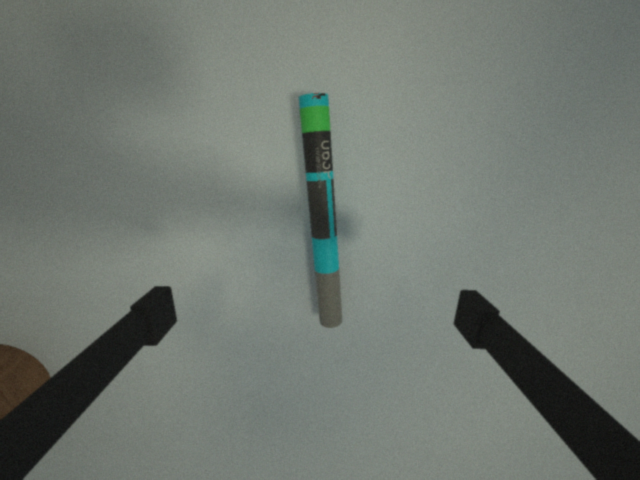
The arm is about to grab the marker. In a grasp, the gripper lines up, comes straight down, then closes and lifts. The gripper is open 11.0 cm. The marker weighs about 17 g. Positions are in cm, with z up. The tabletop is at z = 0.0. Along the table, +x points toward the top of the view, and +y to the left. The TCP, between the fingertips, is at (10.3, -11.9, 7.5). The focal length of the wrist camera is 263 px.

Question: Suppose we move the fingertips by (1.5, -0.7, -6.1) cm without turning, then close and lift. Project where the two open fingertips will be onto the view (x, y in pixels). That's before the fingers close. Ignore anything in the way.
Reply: (235, 225) and (421, 228)

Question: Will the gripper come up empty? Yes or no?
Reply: Yes

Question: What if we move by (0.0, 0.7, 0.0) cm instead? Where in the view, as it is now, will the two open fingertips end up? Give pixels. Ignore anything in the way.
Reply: (156, 304) and (437, 307)

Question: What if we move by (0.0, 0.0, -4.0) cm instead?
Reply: (213, 263) and (419, 266)

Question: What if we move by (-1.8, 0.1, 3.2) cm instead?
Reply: (127, 415) and (496, 417)

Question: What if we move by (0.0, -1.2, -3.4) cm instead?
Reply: (232, 267) and (445, 270)

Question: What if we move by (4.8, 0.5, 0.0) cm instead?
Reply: (133, 178) and (463, 183)

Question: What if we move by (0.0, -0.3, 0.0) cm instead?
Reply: (182, 304) and (463, 307)
